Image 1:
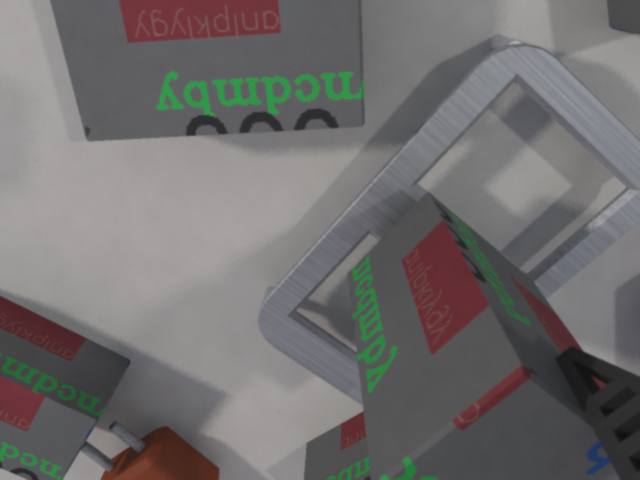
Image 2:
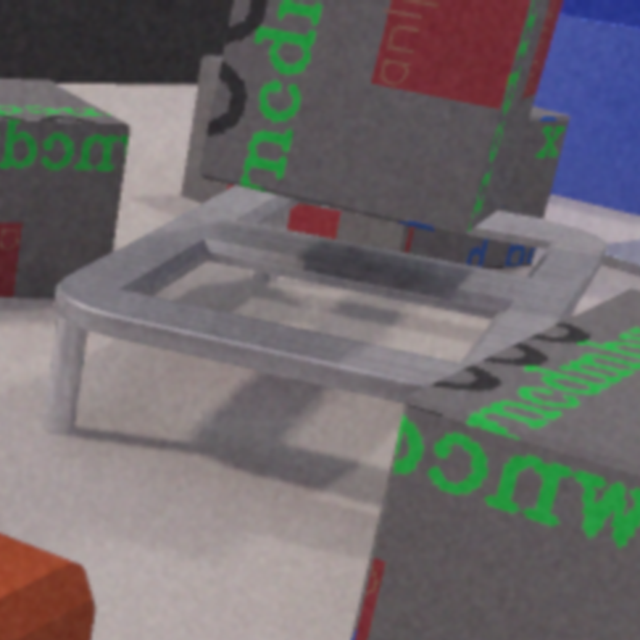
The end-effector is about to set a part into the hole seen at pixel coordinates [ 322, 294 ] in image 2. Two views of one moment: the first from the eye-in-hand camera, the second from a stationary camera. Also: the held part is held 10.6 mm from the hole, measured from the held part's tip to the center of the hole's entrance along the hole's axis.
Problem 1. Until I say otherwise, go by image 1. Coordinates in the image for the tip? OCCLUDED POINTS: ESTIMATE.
(439, 275)

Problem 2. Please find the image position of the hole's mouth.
(387, 318)

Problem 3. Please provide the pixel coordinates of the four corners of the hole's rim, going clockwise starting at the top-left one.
(369, 235), (481, 321), (402, 389), (294, 315)

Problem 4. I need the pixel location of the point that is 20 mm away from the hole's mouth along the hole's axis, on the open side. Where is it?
(392, 356)

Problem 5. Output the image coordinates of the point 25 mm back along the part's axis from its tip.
(460, 324)

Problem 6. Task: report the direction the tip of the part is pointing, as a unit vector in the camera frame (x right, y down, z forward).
[-0.01, -0.44, 0.90]

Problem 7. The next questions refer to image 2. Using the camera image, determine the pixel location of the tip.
(352, 194)

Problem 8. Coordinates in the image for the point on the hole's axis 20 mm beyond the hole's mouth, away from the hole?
(348, 165)

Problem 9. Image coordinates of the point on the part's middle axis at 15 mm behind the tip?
(375, 102)

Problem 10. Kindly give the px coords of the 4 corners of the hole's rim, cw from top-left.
(133, 288), (210, 242), (502, 300), (456, 358)

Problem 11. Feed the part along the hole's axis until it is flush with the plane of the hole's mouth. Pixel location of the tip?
(340, 257)

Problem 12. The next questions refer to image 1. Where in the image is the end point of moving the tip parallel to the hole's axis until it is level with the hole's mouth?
(434, 258)

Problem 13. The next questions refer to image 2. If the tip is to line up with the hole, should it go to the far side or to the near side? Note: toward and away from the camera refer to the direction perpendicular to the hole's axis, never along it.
near side

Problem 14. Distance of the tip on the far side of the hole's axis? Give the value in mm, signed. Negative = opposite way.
26

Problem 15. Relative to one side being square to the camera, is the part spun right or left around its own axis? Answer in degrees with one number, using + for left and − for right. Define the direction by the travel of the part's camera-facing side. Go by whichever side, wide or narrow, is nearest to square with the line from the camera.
12.2

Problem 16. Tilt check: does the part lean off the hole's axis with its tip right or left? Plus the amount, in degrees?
2.5° left

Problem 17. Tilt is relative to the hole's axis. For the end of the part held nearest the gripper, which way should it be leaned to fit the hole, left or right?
left

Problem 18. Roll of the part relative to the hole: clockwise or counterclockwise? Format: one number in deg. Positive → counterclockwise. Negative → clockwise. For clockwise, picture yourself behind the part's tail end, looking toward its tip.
-1.3

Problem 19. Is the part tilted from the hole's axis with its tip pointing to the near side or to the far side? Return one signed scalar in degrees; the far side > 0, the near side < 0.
-1.5
